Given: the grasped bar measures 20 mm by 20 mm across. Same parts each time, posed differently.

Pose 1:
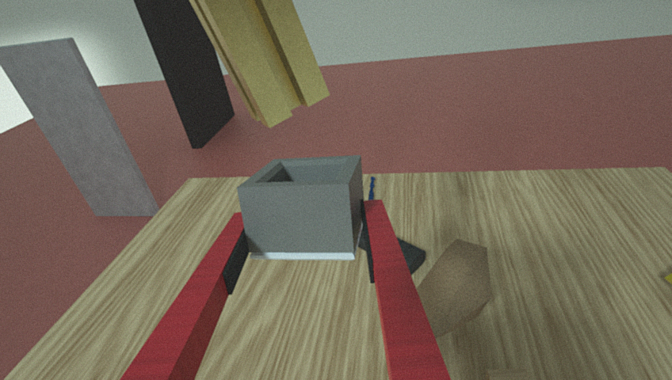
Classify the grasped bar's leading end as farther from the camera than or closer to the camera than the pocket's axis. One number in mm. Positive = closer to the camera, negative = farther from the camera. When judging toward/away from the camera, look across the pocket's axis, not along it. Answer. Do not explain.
-1

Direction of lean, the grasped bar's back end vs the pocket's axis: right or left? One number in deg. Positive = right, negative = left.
-18

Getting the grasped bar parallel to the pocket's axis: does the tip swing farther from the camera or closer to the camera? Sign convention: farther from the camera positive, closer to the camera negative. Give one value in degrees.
-10

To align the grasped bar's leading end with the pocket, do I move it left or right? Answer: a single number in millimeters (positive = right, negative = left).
+3
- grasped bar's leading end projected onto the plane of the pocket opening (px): (296, 169)
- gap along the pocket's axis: 20 mm

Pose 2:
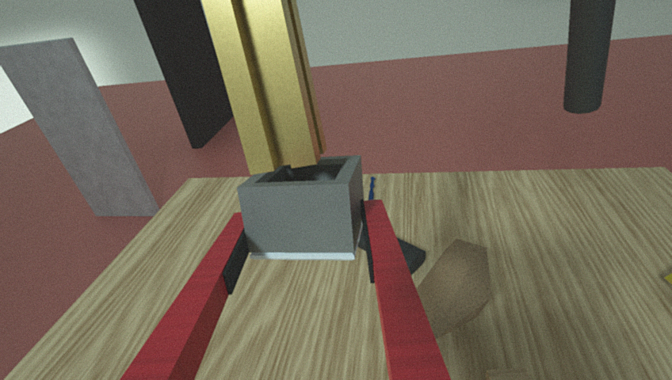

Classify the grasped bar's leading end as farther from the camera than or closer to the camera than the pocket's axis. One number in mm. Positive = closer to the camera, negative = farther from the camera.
+1

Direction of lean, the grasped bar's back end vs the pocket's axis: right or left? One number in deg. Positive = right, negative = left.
-6

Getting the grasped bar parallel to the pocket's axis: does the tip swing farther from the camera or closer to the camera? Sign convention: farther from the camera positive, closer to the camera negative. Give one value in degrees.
+2

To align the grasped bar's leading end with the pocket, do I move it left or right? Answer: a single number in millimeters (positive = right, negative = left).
+4
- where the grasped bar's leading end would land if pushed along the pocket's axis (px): (292, 171)
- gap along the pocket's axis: 4 mm

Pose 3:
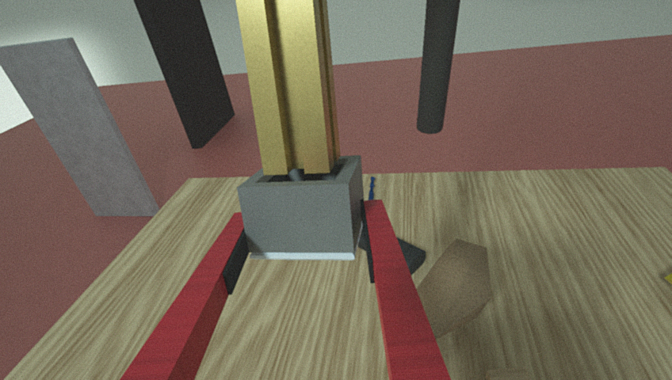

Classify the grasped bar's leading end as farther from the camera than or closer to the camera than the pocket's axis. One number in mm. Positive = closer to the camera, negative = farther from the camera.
0

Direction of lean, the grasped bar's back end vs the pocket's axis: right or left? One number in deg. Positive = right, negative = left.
0

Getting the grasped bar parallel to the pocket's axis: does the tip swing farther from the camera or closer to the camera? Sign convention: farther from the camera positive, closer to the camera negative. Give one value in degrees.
0

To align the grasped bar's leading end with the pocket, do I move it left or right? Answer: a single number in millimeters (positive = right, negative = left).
0
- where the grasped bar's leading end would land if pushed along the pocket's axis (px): (305, 169)
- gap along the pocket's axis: 2 mm

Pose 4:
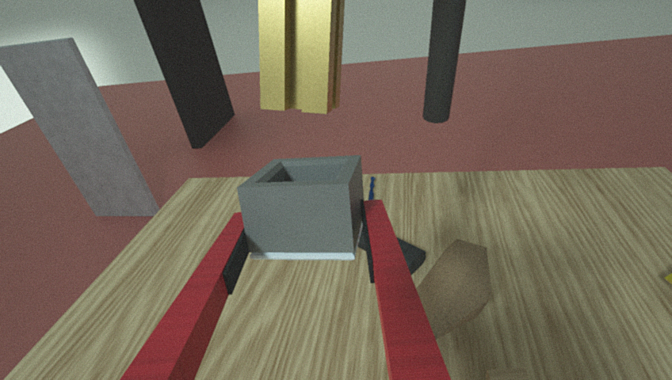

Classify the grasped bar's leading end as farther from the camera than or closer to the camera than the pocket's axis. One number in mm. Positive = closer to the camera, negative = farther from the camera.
-5

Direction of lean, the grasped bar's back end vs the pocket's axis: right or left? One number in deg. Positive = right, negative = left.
+8

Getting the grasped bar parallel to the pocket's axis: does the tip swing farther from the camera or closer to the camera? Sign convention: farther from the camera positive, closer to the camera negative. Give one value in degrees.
-2

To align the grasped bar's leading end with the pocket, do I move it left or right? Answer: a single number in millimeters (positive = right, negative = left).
-2
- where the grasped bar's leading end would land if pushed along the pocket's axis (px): (309, 165)
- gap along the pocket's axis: 19 mm

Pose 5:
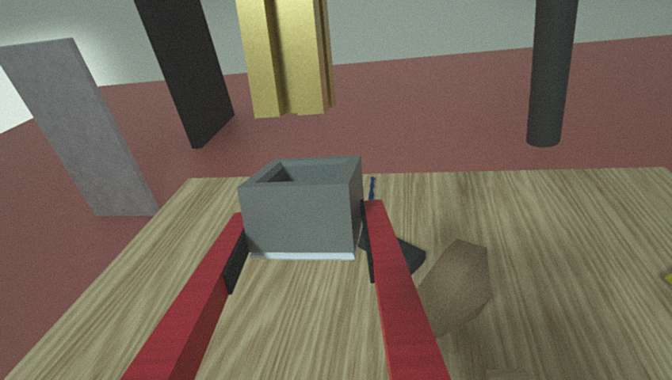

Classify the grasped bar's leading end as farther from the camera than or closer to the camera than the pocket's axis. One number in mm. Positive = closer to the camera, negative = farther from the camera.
0

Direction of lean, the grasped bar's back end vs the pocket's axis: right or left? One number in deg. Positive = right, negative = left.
0

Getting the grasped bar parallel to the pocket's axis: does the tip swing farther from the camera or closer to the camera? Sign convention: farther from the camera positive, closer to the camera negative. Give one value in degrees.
0

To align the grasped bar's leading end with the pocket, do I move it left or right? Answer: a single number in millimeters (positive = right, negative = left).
0
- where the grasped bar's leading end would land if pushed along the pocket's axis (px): (305, 169)
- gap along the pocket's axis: 18 mm

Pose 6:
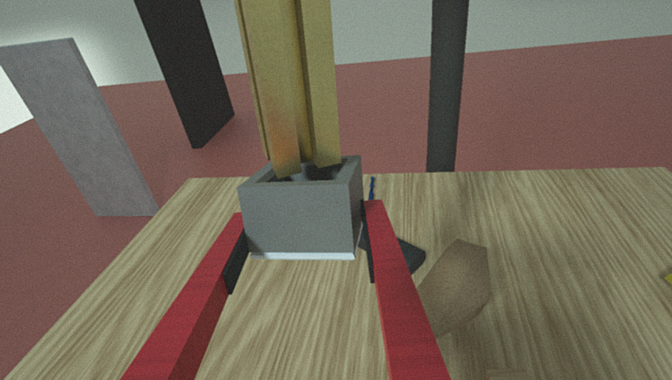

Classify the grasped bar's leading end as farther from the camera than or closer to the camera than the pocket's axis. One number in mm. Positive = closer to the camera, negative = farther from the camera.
-2

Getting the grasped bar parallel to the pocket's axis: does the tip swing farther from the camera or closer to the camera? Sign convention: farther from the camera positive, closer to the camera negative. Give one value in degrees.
-14

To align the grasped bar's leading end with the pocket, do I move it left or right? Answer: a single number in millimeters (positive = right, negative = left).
+1
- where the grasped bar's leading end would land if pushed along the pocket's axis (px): (301, 168)
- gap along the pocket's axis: 4 mm

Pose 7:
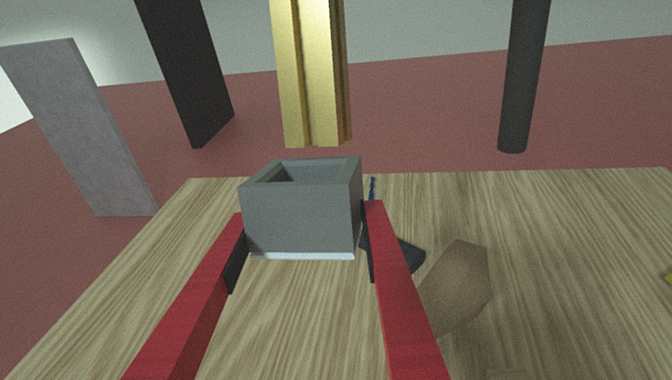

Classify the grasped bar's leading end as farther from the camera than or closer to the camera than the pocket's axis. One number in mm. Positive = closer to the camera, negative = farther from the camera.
-23

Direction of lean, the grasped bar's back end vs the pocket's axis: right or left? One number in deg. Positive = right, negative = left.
+1

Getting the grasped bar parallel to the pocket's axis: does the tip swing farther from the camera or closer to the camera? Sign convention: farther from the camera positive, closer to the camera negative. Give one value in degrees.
+4

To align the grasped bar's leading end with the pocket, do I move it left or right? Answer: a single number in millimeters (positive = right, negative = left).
-6
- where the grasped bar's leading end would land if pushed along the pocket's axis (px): (321, 152)
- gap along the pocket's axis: 3 mm
